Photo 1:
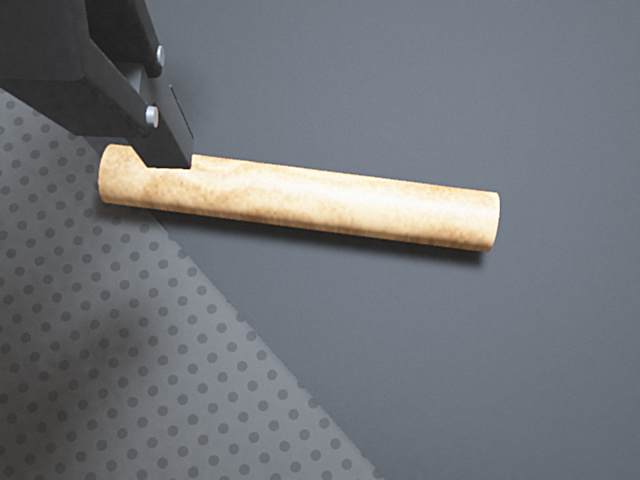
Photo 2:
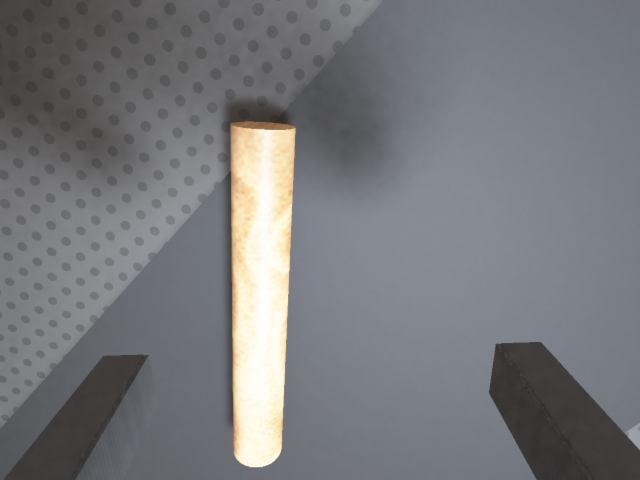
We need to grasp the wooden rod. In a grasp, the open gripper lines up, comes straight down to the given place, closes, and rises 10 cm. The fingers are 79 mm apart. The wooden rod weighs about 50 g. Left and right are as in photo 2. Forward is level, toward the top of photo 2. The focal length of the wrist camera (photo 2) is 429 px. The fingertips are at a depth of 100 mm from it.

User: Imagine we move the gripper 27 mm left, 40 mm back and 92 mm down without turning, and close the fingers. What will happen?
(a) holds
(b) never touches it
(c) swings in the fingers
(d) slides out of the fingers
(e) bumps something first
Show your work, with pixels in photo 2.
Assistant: Open fingertips: (176, 319) and (345, 314)
Their height above the table: 13 mm
Way in: clear.
The fingers overlap it by 13 mm from their tips.
Width at the pads: 26 mm
Once gripped, the pads press on it about 5° from head-on.
Weight: about 50 g
Center of mass: (260, 310), 4 mm horizontally from the middle of where it's gripped
The pads can hold that.
Answer: a

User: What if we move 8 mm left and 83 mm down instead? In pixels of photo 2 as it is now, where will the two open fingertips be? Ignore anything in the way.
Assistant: (204, 246) and (395, 240)

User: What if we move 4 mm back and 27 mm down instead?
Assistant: (187, 328) and (454, 319)

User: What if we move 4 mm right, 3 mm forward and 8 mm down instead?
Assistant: (178, 346) and (495, 336)

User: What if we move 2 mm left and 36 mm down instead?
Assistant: (188, 303) and (442, 295)

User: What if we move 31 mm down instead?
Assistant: (189, 311) and (452, 303)

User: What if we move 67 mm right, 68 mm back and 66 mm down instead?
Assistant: (382, 403) and (563, 397)
